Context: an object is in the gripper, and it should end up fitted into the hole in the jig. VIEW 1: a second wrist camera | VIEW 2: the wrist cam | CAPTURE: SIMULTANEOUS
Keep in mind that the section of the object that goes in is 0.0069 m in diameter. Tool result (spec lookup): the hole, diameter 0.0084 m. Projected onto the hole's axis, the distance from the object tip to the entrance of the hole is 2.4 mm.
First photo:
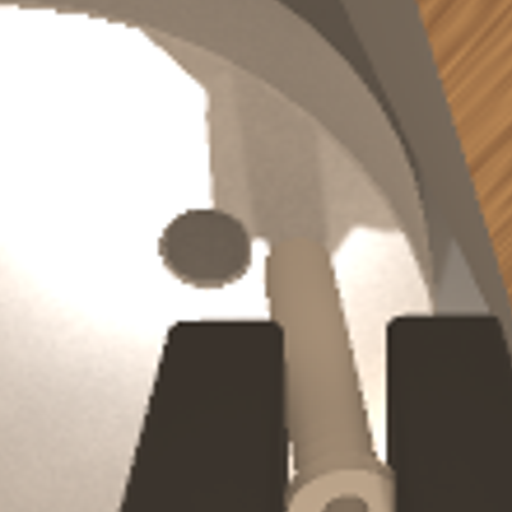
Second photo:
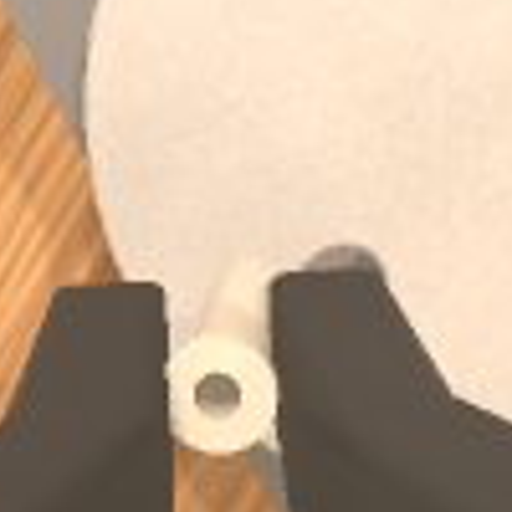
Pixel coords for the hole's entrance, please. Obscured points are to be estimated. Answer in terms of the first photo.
x=206, y=249
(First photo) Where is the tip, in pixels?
x=297, y=267
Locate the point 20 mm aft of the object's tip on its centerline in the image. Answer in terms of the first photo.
x=323, y=401
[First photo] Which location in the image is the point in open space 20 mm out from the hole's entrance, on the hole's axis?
x=193, y=368
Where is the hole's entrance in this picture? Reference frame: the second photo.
x=343, y=289
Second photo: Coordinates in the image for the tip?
x=251, y=293
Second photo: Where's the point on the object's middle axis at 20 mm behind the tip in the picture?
x=233, y=349
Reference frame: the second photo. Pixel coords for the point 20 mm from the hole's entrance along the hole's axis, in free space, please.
x=364, y=359
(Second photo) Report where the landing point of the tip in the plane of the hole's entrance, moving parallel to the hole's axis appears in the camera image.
x=250, y=286
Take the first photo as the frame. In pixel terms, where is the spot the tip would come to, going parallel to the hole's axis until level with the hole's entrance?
x=297, y=254
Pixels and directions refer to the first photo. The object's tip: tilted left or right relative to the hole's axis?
Left
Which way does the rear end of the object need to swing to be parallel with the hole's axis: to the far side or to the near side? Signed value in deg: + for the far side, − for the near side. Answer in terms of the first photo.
-3
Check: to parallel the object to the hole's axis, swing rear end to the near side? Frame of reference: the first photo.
Yes
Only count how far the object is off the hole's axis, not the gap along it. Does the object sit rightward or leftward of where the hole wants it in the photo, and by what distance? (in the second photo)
Leftward, 8.7 mm
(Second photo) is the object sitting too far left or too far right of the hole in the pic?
too far left
